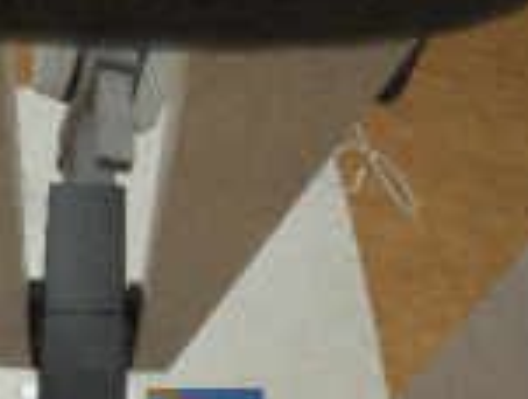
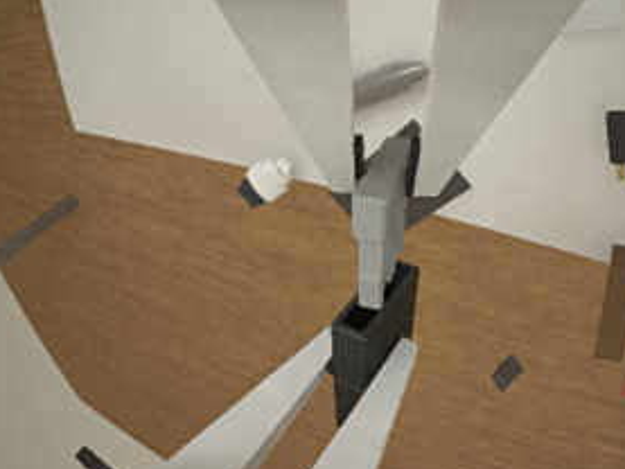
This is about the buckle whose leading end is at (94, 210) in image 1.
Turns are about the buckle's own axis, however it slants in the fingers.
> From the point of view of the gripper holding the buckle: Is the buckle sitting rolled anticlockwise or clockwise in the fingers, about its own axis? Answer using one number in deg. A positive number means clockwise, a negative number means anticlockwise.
13
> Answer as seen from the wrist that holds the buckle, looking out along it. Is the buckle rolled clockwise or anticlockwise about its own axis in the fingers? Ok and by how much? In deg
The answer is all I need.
13 deg clockwise
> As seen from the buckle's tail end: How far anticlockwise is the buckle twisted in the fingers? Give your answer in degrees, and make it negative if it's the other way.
-13
